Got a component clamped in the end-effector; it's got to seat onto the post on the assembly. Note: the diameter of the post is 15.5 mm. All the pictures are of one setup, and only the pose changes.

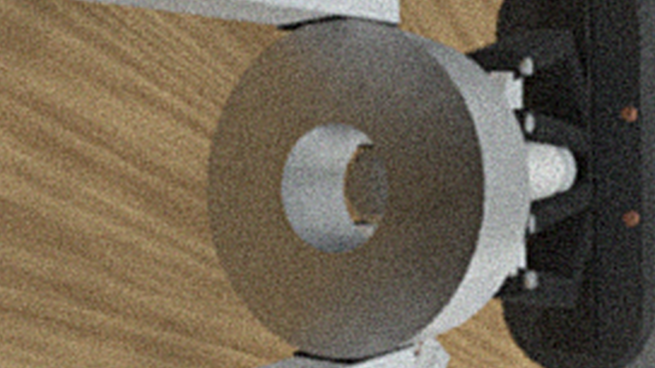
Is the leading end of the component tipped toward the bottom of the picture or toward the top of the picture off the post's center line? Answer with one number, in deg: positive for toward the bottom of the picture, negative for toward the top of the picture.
3

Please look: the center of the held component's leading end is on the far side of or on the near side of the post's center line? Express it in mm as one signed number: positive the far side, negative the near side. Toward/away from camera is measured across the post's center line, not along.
-16.2

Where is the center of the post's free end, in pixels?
(371, 186)

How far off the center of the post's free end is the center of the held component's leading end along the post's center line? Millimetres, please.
19.6 mm

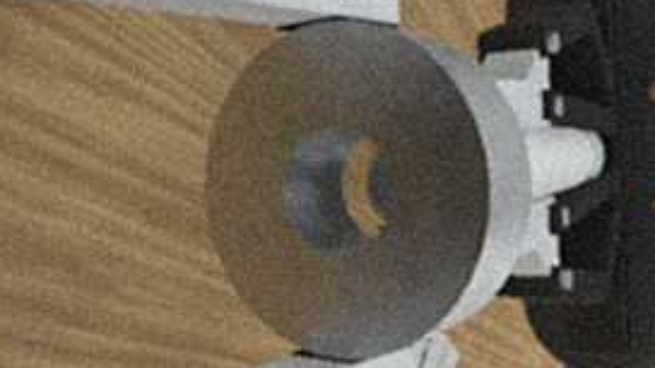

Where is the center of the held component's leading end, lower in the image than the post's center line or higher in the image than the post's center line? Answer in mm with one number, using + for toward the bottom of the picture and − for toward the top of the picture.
-0.3

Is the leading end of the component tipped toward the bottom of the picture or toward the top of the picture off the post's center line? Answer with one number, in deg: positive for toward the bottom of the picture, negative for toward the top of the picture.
2

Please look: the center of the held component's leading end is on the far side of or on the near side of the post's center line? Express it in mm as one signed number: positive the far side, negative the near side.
-0.3

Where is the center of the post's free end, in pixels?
(397, 185)

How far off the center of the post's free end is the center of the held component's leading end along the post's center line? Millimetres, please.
2.9 mm

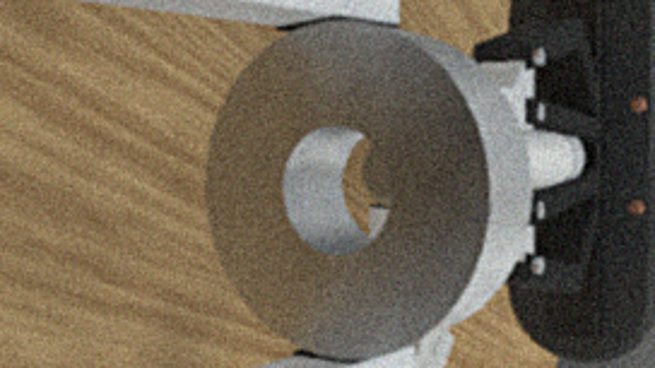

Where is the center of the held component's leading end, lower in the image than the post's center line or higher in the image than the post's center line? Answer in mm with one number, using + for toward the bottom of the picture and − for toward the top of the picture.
2.7

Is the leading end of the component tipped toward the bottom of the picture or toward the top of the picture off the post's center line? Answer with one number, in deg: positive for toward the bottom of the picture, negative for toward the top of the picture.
0

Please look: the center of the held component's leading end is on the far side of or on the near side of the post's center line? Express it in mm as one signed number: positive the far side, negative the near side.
-15.9

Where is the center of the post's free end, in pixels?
(387, 171)

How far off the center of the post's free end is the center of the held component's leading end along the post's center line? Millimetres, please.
25.6 mm

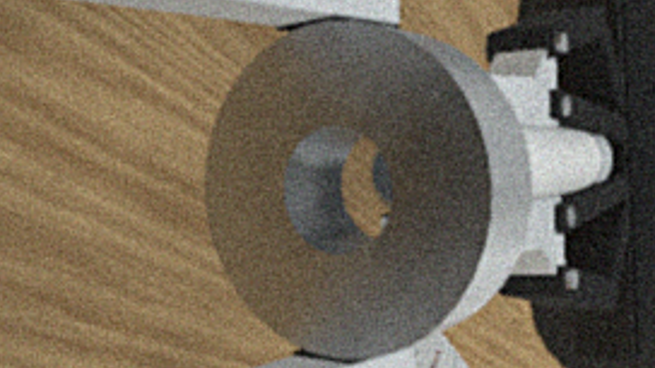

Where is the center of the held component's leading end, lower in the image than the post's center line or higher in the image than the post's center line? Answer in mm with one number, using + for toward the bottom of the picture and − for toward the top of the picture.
2.1

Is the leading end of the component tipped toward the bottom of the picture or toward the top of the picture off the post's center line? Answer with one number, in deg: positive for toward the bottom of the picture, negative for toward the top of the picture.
0

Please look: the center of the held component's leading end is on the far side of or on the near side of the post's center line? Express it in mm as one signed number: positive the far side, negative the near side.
-0.1

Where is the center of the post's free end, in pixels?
(401, 172)

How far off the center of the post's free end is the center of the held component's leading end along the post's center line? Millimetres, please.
4.2 mm

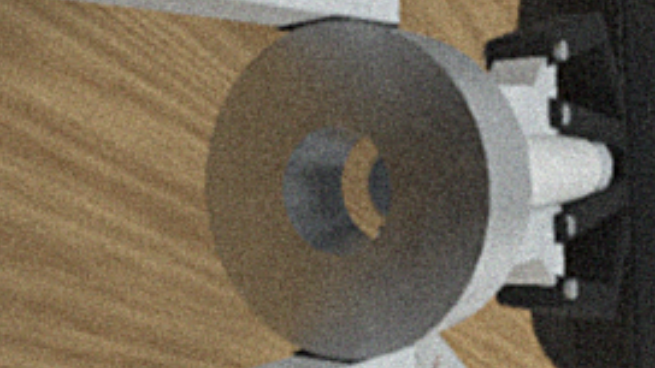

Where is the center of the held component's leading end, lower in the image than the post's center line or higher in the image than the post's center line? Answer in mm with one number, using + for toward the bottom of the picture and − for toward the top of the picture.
0.0

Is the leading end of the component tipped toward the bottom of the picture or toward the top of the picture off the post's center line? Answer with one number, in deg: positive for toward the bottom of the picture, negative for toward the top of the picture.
0

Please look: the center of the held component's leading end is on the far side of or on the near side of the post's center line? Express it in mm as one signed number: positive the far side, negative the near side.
0.0

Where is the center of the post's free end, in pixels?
(397, 184)

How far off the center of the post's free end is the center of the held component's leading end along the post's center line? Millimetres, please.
2.3 mm

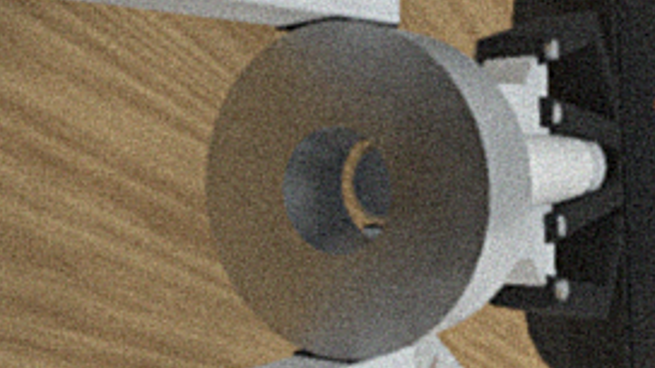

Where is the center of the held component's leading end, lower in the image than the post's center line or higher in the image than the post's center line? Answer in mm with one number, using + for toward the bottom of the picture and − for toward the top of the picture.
0.5

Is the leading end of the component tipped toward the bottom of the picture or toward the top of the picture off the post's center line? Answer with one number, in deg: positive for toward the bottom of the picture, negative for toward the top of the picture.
0

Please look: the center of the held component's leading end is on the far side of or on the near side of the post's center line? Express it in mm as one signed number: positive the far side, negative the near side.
-1.8

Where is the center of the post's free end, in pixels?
(381, 182)

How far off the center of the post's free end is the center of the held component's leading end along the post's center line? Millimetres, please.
0.3 mm
